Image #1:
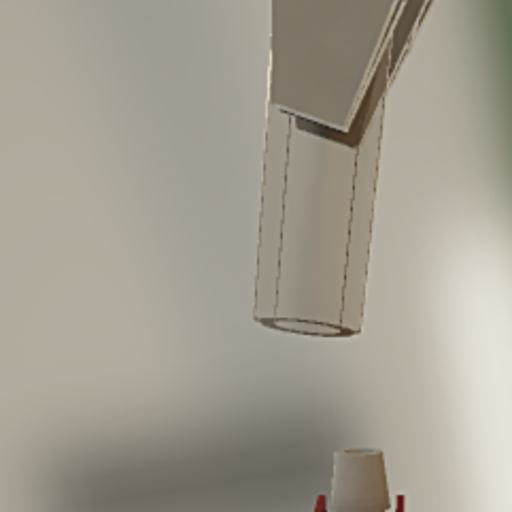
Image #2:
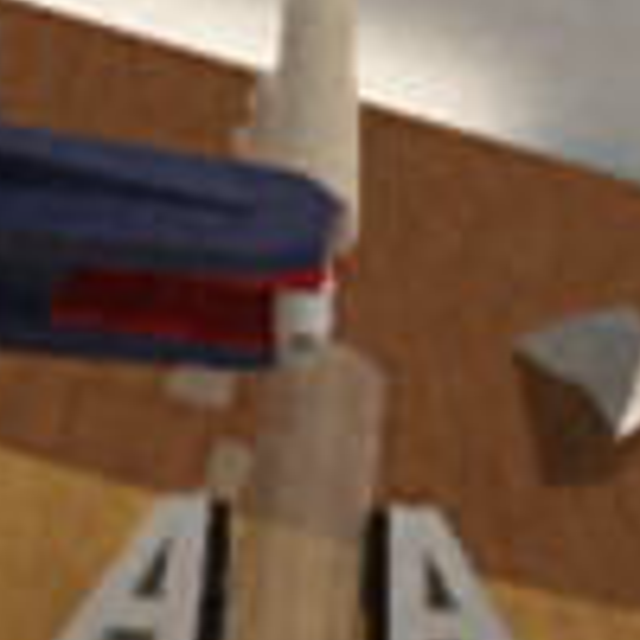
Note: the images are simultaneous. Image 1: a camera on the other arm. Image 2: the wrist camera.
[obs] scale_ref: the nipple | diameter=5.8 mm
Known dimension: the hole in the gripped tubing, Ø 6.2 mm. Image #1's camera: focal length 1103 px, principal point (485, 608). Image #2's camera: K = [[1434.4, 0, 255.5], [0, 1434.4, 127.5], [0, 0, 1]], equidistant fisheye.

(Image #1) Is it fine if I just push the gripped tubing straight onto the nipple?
Not yet. Tilt the gripped tubing's rear end 7° left and 5° to the far side, pivoting on its leading end. Shift the gripped tubing 4.4 mm right and 2.7 mm to the near side. Then guide it straight on.
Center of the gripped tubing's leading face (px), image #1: (307, 327)
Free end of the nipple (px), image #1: (359, 451)
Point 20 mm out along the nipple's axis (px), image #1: (352, 227)
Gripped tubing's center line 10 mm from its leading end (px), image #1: (317, 214)
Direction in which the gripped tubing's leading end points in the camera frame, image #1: [-0.14, 0.92, 0.35]
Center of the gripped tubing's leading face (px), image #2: (325, 380)
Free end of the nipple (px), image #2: (301, 348)
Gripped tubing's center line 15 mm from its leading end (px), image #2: (308, 506)
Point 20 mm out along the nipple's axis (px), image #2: (294, 481)
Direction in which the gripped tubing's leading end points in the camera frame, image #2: [0.13, -0.56, 0.82]
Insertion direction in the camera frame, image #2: [0.06, -0.45, 0.89]
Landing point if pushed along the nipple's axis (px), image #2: (327, 311)
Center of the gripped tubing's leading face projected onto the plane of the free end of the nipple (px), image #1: (312, 447)
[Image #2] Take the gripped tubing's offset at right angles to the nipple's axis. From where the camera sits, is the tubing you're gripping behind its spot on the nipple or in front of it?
In front
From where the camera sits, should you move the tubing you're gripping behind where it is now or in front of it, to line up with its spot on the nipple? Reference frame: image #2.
Behind
